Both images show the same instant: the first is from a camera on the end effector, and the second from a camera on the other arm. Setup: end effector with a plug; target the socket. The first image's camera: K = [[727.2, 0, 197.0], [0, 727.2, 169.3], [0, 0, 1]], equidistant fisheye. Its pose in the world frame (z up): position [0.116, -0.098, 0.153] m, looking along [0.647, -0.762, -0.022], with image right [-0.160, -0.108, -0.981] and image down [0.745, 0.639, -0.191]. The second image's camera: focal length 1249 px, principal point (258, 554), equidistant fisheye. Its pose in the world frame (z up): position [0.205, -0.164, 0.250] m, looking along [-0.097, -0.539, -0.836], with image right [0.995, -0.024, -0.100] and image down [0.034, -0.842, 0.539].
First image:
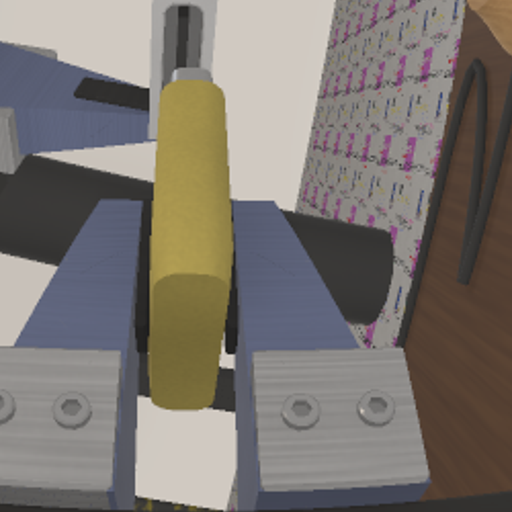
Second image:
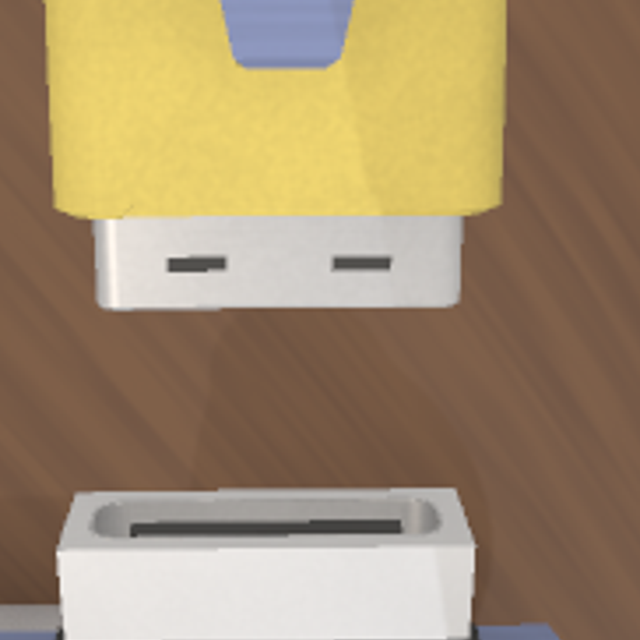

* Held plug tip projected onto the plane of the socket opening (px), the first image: (188, 77)
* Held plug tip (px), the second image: (278, 297)
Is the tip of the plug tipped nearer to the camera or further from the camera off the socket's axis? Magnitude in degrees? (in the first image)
0 degrees
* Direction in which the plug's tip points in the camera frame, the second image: [0.01, 0.90, 0.44]
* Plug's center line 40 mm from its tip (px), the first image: (186, 315)
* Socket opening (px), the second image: (265, 517)
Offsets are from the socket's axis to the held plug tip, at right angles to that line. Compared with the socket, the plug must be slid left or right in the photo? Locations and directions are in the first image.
Left
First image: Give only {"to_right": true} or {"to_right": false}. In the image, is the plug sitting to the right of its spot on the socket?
{"to_right": true}
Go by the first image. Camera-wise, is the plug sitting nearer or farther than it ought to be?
farther
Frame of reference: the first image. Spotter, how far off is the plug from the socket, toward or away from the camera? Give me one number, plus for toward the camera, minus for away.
-1 mm
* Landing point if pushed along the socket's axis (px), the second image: (280, 510)
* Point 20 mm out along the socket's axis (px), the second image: (263, 292)
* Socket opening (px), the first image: (180, 71)
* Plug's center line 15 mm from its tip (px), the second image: (277, 117)
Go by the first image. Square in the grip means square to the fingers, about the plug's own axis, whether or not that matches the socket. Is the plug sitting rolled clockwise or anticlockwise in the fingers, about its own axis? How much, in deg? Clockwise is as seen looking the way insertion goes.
Clockwise, 3 degrees
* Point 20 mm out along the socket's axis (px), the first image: (179, 133)
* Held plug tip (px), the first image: (188, 136)
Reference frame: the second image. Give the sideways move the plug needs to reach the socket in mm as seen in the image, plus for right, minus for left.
-1 mm
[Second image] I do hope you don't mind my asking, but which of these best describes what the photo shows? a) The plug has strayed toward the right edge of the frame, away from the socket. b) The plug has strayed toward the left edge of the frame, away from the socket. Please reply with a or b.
a
